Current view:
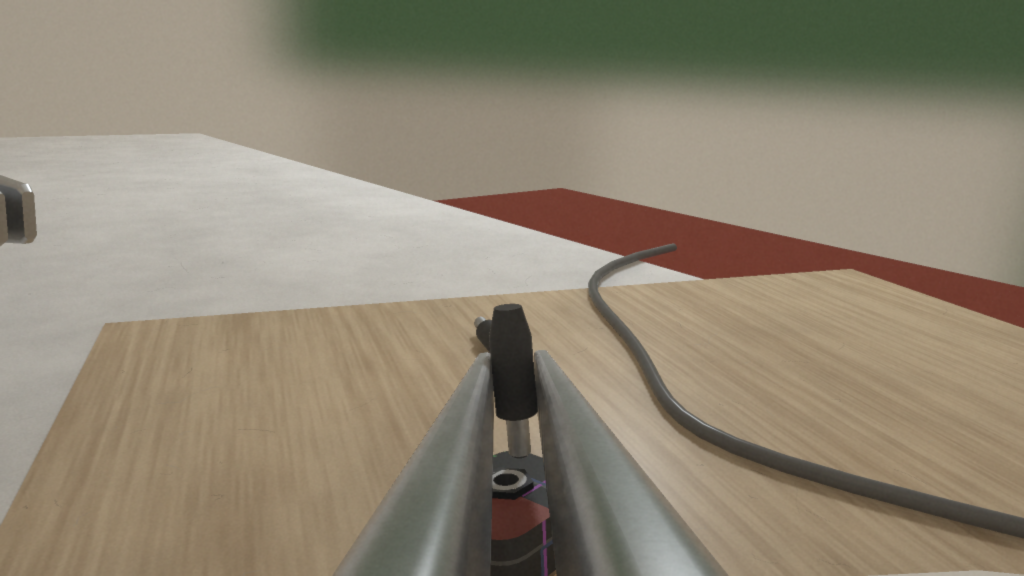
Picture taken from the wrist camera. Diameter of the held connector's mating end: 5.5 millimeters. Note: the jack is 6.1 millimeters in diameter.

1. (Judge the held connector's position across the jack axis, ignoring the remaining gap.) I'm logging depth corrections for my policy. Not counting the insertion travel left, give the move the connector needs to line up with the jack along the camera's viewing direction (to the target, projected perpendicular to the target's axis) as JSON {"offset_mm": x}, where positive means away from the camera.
{"offset_mm": -7}
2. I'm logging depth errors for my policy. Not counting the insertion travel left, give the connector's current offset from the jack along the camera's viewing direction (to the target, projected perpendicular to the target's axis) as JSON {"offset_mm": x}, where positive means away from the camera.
{"offset_mm": 7}
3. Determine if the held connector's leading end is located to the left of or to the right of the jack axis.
right
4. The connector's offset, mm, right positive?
4 mm
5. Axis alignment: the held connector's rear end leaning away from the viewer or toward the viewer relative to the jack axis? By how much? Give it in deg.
away, 1°
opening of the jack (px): (506, 479)
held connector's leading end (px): (520, 454)
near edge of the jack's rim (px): (506, 486)
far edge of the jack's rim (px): (505, 473)
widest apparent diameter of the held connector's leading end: 16 px
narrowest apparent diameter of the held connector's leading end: 7 px
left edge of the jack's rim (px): (493, 480)
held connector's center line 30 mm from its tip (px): (510, 336)
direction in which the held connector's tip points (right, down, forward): [0.08, 0.98, 0.20]
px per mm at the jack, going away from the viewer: 2.1
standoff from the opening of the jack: 2 mm
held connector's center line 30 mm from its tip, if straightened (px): (514, 336)
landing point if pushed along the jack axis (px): (520, 464)
